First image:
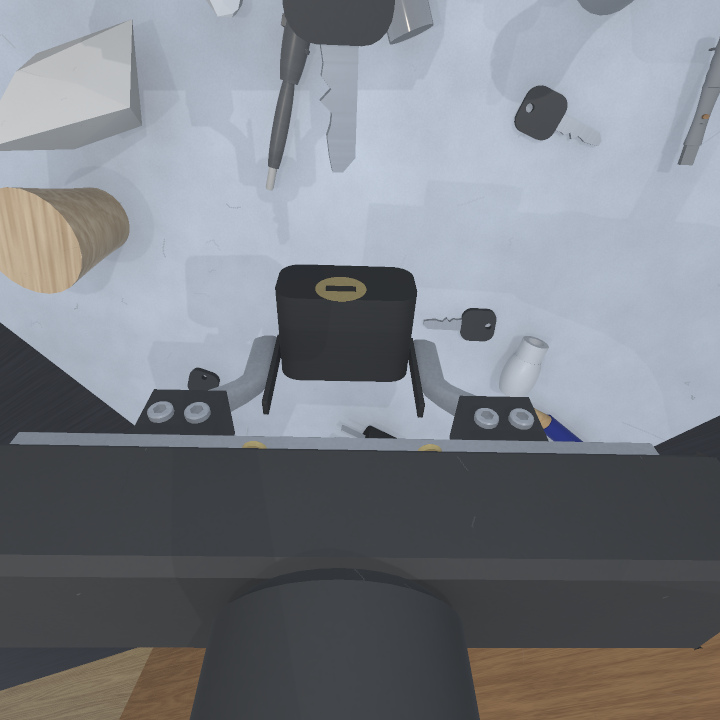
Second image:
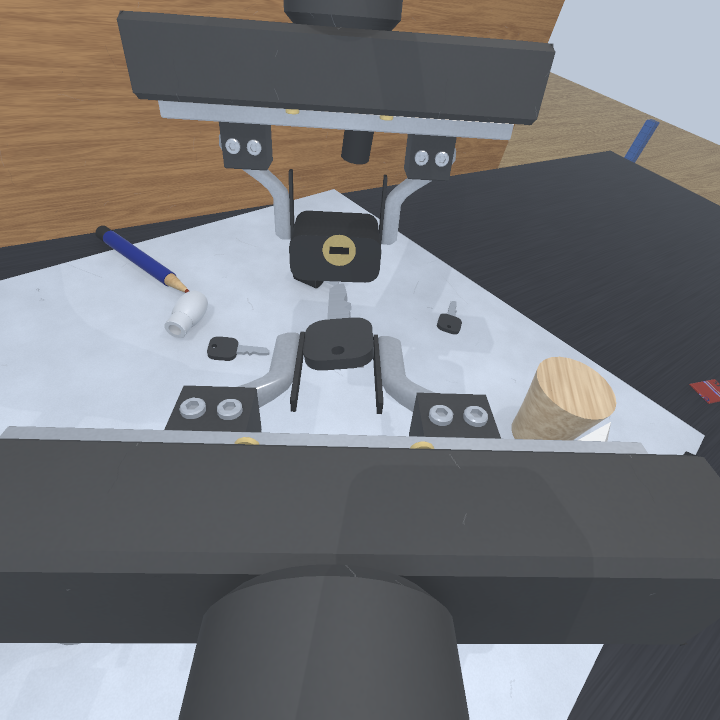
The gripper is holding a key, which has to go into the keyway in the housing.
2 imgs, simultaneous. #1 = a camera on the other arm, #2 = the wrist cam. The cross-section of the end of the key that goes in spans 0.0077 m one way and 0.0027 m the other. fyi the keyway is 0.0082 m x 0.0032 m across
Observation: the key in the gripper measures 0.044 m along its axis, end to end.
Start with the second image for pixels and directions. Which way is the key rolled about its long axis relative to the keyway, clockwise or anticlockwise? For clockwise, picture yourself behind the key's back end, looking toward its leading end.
Anticlockwise
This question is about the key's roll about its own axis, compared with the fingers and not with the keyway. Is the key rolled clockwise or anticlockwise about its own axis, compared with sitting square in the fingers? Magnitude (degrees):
Anticlockwise, 8.2°
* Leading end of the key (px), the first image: (337, 170)
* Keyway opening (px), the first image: (340, 288)
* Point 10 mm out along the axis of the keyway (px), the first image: (341, 253)
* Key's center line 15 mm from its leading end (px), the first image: (337, 93)
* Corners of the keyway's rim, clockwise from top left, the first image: (325, 285), (356, 286), (356, 291), (325, 291)
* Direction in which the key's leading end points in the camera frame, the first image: [-0.04, 0.80, 0.60]
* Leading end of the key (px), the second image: (340, 287)
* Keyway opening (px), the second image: (339, 250)
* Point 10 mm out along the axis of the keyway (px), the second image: (338, 261)
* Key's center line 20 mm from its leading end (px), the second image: (339, 317)
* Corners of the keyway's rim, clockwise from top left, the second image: (329, 246), (349, 247), (348, 254), (329, 253)
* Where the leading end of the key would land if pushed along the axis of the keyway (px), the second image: (342, 251)
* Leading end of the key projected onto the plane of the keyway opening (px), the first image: (336, 288)
